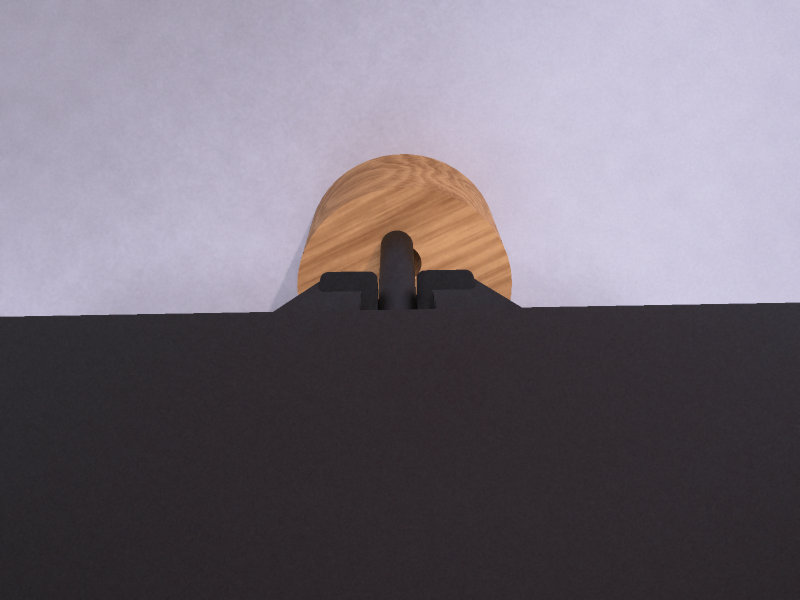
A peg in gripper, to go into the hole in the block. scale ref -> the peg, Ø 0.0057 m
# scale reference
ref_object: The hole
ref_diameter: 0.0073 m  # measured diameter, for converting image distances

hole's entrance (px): [401, 263]
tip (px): [396, 245]
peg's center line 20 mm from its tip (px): [397, 296]
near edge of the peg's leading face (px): [396, 230]
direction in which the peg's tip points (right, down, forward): [-0.01, -0.45, 0.89]
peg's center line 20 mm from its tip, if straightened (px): [397, 296]
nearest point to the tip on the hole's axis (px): [401, 269]
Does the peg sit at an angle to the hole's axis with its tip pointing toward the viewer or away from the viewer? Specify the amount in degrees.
0°
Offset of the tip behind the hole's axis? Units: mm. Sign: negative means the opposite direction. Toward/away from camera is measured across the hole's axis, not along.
-4.7
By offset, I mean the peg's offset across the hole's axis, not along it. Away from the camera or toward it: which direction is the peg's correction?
Away from the camera.
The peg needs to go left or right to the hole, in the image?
Right
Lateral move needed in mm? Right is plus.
0.7 mm
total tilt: 0°
